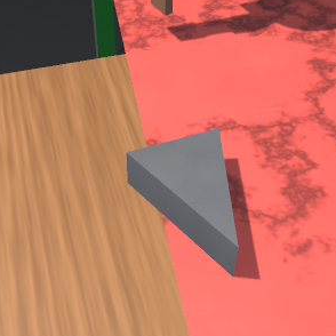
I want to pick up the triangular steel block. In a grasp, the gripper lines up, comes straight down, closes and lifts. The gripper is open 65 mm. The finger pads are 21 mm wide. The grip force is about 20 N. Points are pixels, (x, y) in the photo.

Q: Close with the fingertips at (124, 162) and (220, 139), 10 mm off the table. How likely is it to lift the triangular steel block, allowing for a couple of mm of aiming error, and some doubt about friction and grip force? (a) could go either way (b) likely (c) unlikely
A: a
